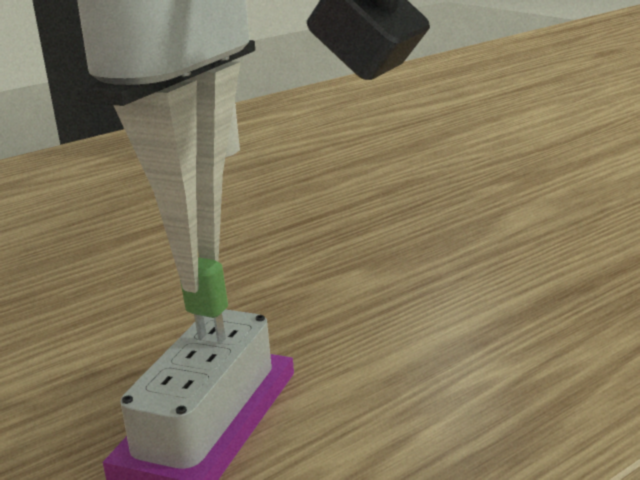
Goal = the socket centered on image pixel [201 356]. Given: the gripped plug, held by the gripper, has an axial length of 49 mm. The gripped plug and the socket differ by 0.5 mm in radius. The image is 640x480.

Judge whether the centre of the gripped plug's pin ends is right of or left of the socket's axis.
right

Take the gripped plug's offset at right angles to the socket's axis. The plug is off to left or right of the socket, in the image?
Right

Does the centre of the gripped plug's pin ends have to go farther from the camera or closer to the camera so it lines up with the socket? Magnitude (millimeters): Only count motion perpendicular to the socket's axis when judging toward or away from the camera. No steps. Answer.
12.5 mm closer

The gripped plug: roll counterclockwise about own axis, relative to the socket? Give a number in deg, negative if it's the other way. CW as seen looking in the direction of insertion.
-5

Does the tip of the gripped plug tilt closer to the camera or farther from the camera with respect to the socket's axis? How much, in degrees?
2 degrees farther

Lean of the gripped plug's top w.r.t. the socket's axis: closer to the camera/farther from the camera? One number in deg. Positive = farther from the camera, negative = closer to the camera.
-2
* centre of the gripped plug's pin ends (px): [212, 339]
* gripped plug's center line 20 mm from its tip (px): [207, 309]
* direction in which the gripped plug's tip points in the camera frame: [0.08, 0.89, 0.45]
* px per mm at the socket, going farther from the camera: 1.0
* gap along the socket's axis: 1.7 mm
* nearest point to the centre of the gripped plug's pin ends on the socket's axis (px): [200, 353]
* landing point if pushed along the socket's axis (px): [212, 342]
